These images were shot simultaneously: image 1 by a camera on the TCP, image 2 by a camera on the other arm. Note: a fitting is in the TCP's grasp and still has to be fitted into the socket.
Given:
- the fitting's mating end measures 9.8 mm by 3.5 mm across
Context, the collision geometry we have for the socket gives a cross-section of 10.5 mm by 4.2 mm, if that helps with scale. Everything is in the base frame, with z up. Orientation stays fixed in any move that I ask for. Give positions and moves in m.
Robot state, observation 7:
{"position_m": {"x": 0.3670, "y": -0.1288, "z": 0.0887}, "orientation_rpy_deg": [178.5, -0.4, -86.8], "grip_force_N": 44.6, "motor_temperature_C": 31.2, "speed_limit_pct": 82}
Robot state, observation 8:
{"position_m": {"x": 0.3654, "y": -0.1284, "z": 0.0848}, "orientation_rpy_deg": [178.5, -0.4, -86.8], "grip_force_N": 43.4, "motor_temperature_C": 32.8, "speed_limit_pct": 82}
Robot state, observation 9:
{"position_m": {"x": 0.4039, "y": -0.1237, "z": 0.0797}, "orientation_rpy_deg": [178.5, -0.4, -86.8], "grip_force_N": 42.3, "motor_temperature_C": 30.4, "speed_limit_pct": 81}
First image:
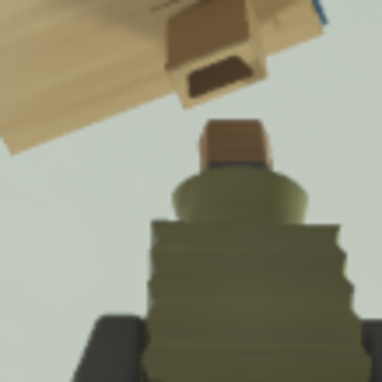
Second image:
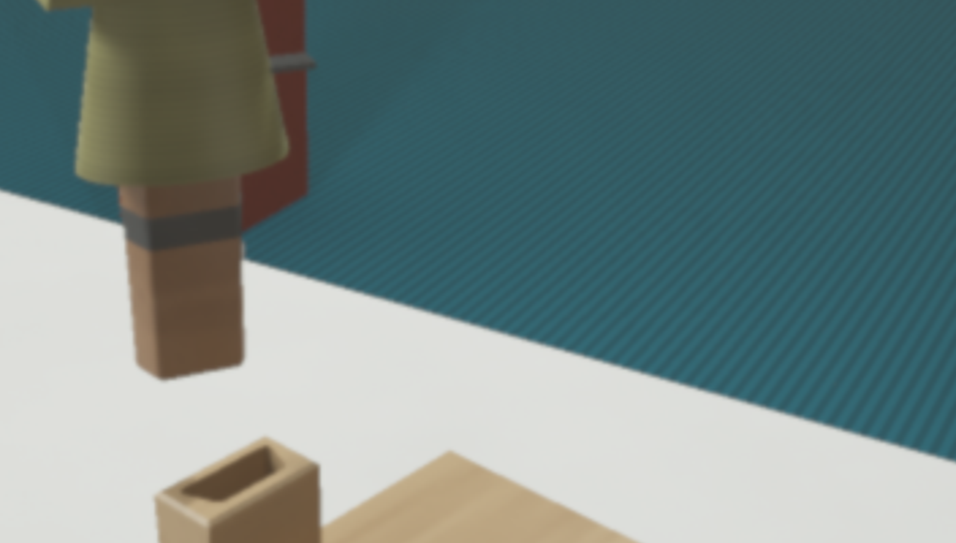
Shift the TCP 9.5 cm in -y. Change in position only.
{"x": 0.0000, "y": -0.0950, "z": 0.0000}

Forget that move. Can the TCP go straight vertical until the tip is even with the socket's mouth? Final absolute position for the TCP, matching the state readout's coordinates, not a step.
{"x": 0.4039, "y": -0.1237, "z": 0.0699}

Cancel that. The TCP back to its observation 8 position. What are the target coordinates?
{"x": 0.3654, "y": -0.1284, "z": 0.0848}
